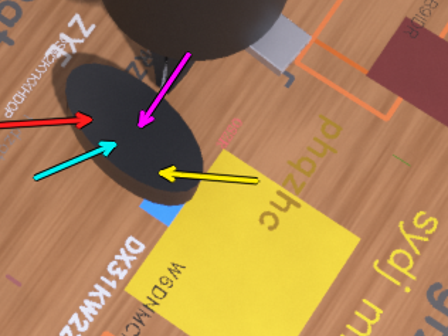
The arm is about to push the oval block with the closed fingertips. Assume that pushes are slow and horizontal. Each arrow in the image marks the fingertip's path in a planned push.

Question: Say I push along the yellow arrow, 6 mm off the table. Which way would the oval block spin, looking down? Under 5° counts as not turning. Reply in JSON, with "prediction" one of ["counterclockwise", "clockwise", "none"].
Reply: {"prediction": "clockwise"}
